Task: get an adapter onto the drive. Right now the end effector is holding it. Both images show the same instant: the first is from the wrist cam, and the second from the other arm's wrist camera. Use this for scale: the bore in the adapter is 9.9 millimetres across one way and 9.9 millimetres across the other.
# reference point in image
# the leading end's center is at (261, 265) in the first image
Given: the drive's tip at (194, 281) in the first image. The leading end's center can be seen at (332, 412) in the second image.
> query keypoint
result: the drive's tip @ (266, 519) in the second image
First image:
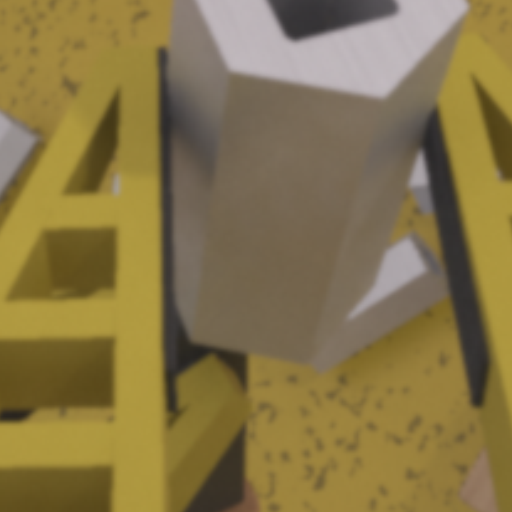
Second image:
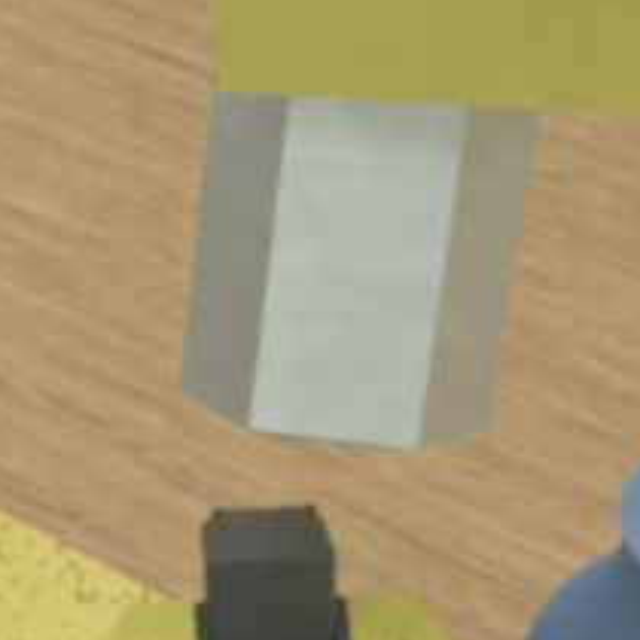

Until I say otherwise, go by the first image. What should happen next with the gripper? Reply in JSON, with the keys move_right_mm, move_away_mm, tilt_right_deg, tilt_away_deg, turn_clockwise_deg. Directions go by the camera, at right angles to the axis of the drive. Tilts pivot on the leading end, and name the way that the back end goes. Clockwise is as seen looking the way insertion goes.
{"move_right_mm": -7.2, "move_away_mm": 2.3, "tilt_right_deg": -4, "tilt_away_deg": 7, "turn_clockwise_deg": -6}

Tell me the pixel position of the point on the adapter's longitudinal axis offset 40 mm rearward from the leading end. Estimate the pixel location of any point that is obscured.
(308, 41)

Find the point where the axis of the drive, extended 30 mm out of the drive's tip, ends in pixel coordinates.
(191, 102)

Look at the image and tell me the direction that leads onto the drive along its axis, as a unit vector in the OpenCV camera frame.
[0.07, 0.73, 0.68]

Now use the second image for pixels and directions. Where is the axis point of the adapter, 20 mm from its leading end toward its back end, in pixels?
(367, 147)

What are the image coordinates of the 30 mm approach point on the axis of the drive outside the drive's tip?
(258, 109)

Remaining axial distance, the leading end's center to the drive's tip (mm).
6.7 mm

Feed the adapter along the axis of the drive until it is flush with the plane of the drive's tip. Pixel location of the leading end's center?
(332, 496)

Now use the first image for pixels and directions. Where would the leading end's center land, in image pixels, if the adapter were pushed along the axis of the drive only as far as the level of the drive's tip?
(260, 301)
